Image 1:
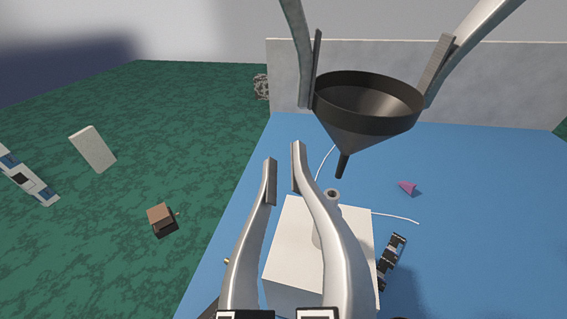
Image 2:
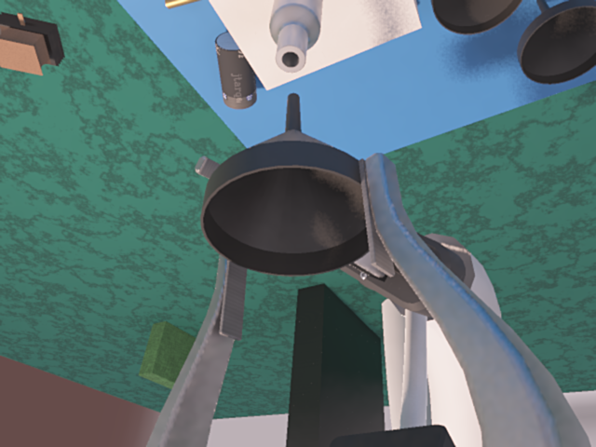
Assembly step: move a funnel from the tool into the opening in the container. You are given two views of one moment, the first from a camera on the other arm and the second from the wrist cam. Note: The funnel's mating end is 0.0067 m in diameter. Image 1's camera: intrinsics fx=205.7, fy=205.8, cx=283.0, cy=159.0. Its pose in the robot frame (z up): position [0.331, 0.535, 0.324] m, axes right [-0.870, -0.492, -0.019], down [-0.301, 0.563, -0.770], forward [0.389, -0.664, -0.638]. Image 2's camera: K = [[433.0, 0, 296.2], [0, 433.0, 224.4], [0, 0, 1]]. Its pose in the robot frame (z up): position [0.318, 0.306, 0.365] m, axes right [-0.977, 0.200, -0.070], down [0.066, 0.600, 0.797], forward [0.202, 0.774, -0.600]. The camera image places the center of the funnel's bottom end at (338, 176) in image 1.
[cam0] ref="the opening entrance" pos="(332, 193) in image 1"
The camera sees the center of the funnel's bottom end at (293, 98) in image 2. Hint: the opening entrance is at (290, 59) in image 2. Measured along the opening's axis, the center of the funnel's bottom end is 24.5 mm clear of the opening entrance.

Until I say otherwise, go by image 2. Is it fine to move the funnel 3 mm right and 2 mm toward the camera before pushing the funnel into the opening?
No. That move goes the wrong way. Tilt the funnel's rear end 4 deg left, pivoting on its leading end. Move the funnel 3 mm left and 2 mm toward the camera. Then slide it straight in.
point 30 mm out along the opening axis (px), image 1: (337, 167)
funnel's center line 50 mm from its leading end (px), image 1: (355, 120)
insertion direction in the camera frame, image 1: [0.02, 0.77, 0.64]
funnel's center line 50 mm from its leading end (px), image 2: (292, 185)
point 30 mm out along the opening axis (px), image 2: (284, 101)
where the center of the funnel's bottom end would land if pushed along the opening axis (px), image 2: (297, 64)
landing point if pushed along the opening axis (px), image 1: (333, 197)
